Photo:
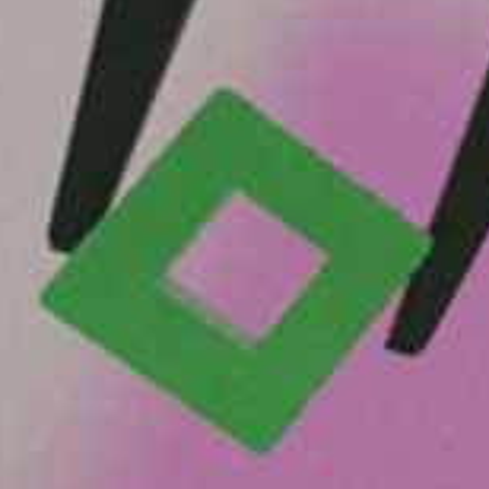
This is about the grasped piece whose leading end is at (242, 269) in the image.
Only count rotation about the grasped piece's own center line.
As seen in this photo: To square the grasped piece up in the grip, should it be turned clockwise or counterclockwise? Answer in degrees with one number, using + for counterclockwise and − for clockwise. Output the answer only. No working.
18
